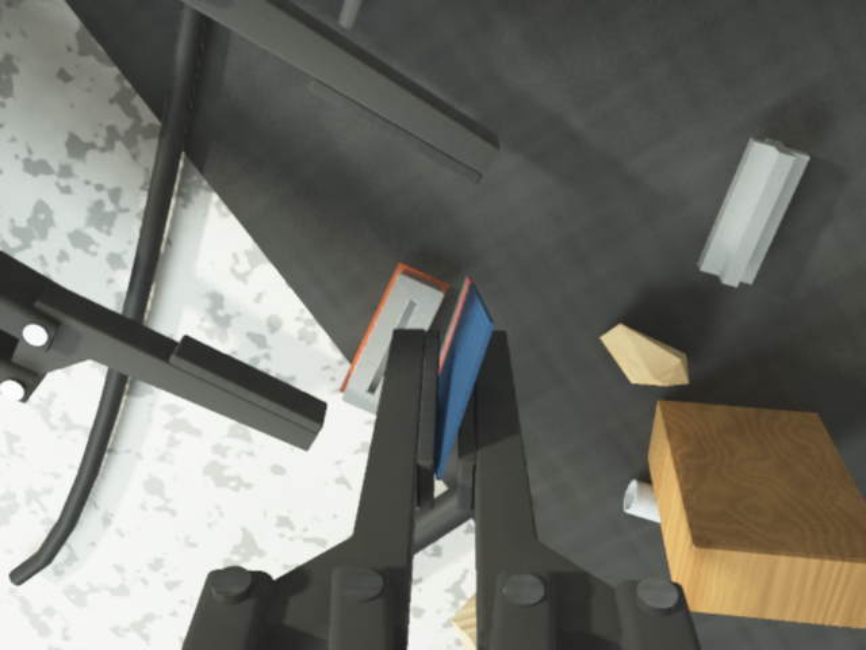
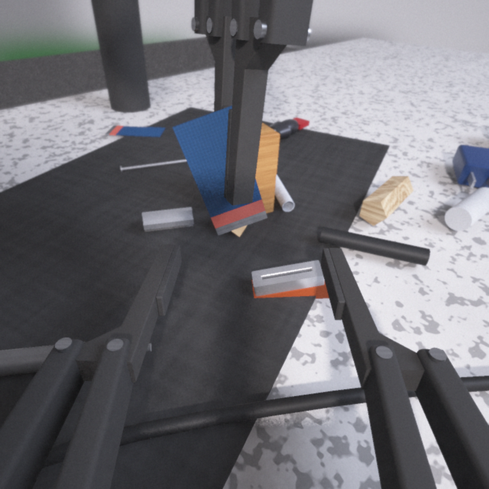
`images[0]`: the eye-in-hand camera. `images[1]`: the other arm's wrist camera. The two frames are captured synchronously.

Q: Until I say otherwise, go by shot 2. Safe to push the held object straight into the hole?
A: No. Swing the held object's back end 7 degrees right, pivoting on its tip. Roll it 6 degrees clockwise, as seen from its back end. Move the held object 17 mm right and 7 mm closer to the camera. Then guide it straight in.
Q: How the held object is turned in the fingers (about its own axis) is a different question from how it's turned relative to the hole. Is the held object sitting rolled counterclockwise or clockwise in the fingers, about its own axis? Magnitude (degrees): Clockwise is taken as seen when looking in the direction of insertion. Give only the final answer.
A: Clockwise, 17 degrees
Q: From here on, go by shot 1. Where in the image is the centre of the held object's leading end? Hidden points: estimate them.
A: (449, 333)
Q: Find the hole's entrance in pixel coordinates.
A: (391, 348)
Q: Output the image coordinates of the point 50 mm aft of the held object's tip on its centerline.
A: (464, 400)
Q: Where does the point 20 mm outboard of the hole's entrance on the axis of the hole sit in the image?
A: (385, 379)
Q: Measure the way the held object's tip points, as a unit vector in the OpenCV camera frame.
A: [-0.02, -0.18, 0.98]
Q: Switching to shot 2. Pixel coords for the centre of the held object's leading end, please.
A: (242, 226)
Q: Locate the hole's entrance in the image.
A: (286, 273)
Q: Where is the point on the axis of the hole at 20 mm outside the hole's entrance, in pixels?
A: (283, 240)
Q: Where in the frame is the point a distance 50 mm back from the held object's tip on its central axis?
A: (204, 119)
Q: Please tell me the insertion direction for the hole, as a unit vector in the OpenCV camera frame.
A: [0.16, 0.77, 0.61]
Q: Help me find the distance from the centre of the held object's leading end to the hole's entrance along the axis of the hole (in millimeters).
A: 27 mm
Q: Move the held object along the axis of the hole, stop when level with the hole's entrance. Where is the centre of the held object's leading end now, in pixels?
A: (251, 269)
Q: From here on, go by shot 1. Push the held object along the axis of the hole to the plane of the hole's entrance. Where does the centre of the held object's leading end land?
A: (450, 296)
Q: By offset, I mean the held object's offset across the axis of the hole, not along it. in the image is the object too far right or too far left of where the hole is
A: too far right
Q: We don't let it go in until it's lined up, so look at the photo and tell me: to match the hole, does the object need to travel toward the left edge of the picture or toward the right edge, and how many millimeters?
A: Toward the left edge, 12 mm
